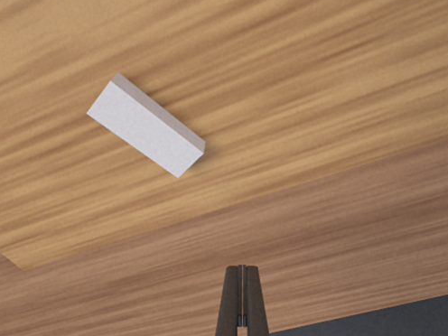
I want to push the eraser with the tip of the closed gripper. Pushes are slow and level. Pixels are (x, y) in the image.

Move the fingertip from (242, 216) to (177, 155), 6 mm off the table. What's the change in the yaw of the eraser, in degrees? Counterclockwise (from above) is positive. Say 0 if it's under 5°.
0
